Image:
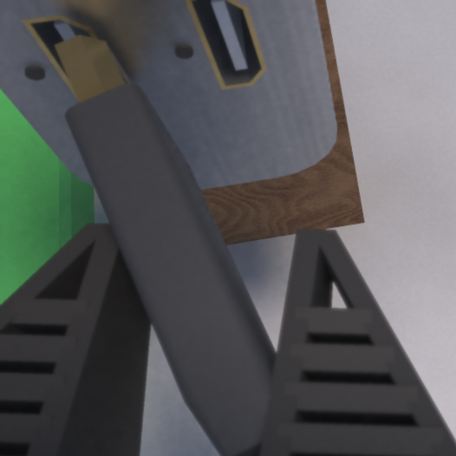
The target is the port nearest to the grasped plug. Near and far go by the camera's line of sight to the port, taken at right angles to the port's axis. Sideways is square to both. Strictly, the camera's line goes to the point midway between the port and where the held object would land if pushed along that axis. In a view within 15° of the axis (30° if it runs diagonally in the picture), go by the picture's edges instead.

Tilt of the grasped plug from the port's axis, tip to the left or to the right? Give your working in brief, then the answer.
Tip at (103, 76)
30 mm back along its center line: (205, 306)
If it were straight, that would be at (119, 332)
The difference has a component of 86.4 px to the right
At about 10.75 px/mm, that's 86.4 / 10.75 = 8.0 mm
Its back end leans asin(8.0 / 30) = 15° that way, so its tip points to the left
=> Left
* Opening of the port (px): (83, 64)
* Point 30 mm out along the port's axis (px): (96, 317)
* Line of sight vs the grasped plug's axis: 49°
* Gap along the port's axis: 1.9 mm
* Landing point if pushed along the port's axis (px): (102, 62)
